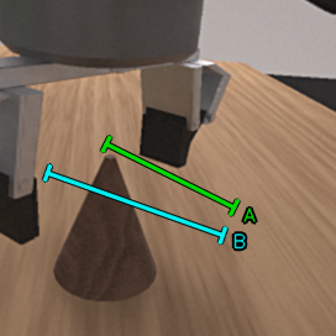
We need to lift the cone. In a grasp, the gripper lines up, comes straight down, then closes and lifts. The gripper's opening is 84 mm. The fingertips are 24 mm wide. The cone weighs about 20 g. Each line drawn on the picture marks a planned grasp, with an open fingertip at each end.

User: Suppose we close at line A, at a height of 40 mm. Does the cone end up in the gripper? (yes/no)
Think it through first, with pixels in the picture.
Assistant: Open fingertips: [106, 144] and [234, 207]
Way in: clear.
Between the pads: nothing. They close 12 mm to the side of it.
Answer: no
